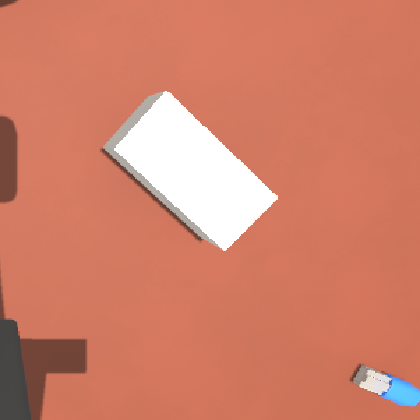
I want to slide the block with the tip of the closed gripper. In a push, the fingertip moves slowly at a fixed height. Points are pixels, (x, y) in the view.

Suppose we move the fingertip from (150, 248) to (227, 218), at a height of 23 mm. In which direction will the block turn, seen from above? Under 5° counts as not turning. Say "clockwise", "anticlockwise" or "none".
anticlockwise
